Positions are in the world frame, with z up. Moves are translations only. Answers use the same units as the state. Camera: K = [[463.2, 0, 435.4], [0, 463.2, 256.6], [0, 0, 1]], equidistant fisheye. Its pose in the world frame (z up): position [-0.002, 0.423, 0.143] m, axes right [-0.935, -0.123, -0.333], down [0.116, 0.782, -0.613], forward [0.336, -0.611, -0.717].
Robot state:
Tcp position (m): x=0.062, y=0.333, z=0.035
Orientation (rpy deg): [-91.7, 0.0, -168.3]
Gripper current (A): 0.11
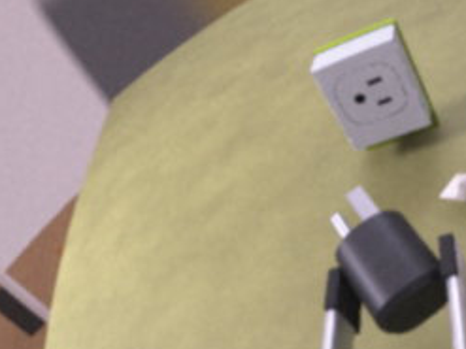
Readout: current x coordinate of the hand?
0.062

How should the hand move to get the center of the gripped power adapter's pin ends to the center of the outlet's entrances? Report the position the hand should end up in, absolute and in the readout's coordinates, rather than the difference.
x=0.073, y=0.251, z=0.037
